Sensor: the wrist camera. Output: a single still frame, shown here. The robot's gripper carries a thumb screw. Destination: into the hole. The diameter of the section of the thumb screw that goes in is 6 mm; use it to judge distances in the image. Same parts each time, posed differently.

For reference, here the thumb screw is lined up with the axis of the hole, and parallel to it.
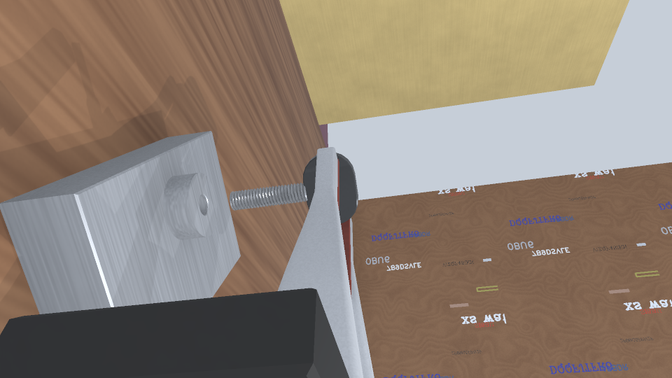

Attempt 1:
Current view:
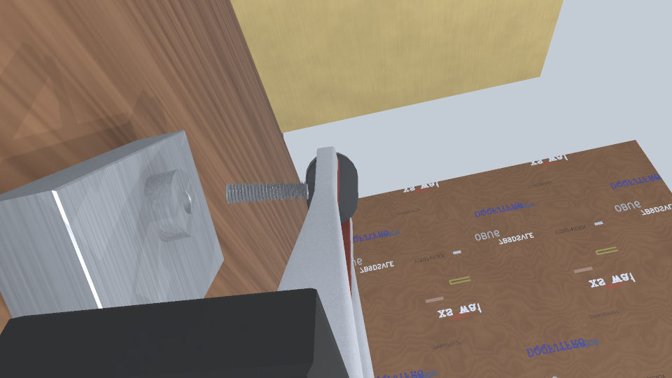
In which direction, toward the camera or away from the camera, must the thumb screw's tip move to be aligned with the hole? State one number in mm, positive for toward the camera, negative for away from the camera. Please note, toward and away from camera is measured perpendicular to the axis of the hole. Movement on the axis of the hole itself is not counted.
0

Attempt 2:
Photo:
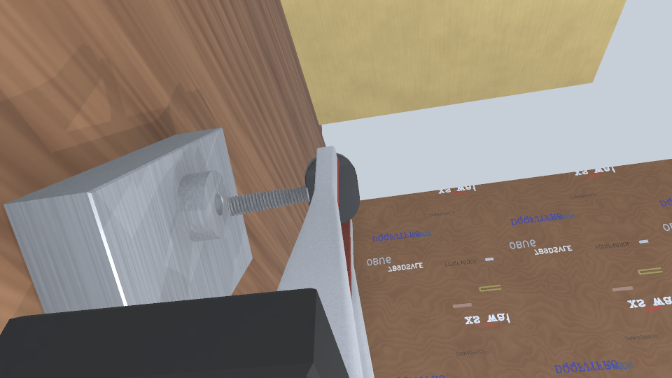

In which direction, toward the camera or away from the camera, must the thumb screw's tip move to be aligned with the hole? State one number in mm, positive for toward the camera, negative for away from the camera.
1

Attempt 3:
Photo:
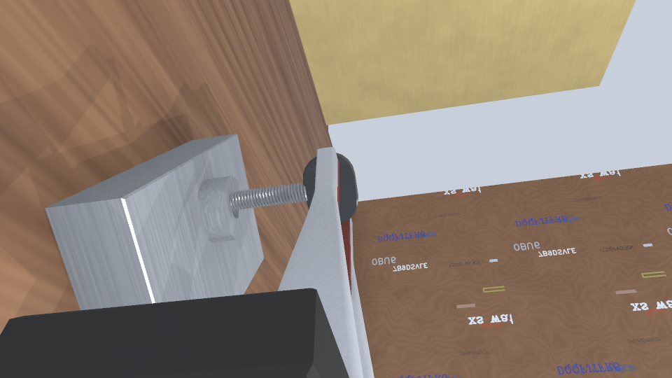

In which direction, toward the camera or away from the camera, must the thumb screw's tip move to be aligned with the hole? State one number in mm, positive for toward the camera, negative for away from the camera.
-2

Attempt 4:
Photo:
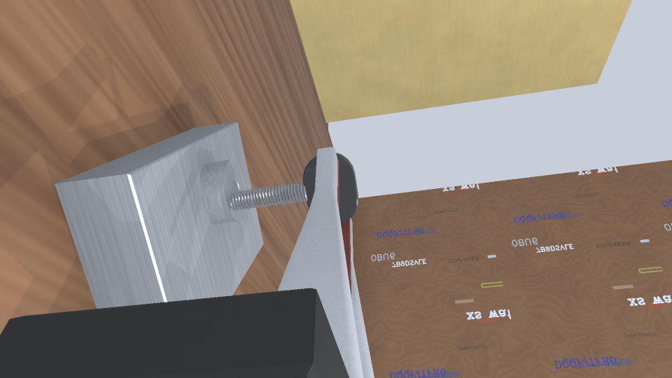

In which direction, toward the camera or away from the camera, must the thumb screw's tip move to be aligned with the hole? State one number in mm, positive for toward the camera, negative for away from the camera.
-7
